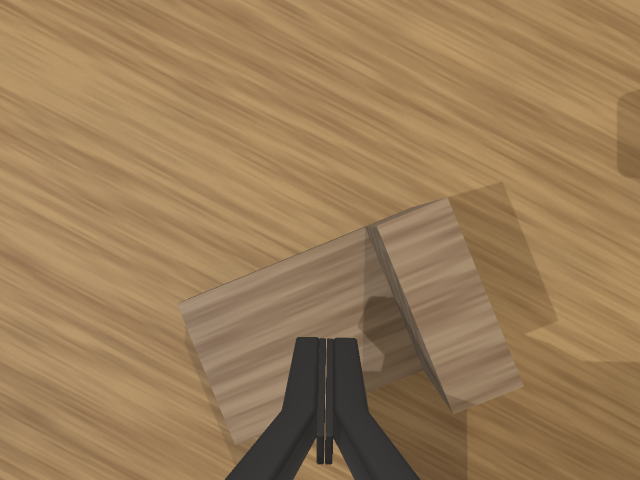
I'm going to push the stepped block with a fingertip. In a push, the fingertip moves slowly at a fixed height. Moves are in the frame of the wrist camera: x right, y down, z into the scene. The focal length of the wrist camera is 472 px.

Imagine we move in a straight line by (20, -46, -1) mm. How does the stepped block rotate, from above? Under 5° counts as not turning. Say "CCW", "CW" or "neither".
CW

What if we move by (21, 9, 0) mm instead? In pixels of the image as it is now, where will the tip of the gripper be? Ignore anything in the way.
(400, 383)

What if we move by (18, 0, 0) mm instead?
(389, 352)

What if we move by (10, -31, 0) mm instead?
(360, 244)

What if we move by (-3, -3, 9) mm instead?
(314, 336)
